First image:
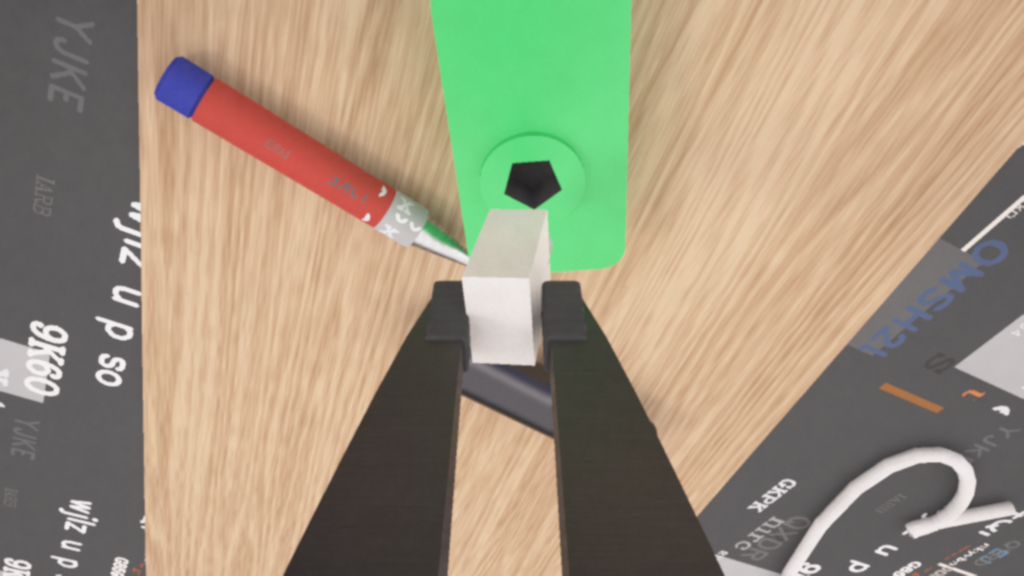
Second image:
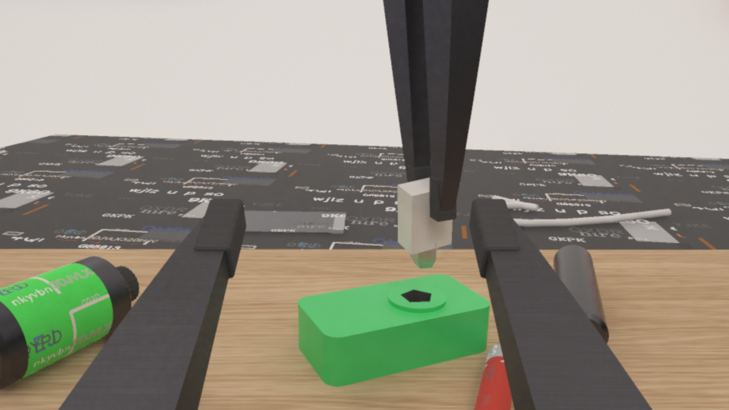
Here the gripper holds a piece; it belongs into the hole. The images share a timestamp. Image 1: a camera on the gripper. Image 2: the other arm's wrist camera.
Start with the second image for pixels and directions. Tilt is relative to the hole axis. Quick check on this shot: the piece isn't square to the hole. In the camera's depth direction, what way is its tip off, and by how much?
Away from the camera, 11°
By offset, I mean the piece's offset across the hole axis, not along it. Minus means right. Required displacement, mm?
2.6 mm
